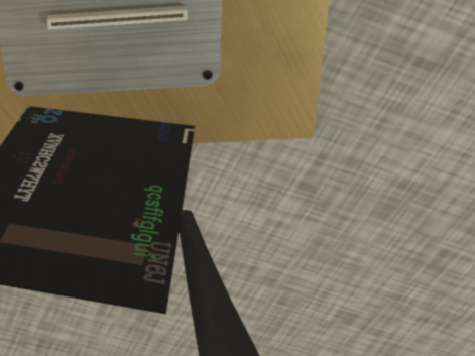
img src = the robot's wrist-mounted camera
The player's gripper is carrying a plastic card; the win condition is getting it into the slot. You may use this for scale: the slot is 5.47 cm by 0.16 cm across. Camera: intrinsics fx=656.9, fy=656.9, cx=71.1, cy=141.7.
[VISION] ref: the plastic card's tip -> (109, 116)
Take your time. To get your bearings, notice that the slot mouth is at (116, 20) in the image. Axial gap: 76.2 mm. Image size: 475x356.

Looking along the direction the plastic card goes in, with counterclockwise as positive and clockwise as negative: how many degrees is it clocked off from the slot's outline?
-6°
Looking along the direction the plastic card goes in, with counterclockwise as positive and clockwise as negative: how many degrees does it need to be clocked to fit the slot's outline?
6°
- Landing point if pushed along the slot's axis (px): (112, 24)
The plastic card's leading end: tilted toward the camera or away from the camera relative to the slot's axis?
Away
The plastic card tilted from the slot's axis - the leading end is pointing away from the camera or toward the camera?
Away
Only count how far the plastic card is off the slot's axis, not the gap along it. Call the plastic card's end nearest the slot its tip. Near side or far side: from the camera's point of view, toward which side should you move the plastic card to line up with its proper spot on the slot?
Near side
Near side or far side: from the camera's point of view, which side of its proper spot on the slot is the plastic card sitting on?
Far side
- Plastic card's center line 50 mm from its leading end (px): (74, 198)
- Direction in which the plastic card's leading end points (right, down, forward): [0.23, -0.45, 0.86]
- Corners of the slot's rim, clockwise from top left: (52, 22), (181, 13), (181, 17), (53, 26)
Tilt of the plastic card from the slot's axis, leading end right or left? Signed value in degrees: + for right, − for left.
9
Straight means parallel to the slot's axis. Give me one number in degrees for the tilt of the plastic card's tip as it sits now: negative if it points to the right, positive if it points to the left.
-9°
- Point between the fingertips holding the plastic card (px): (64, 216)
